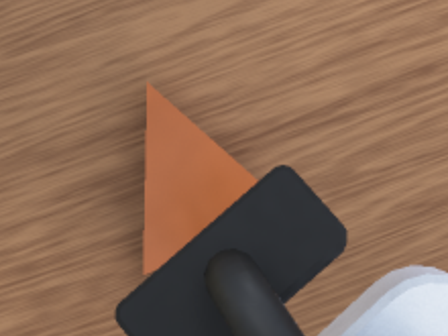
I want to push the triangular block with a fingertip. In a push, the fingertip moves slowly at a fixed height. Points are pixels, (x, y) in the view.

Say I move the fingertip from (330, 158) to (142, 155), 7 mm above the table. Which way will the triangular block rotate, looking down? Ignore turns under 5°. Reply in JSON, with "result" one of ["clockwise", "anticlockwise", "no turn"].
{"result": "anticlockwise"}

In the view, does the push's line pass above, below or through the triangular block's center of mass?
Above it

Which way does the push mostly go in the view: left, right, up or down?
left
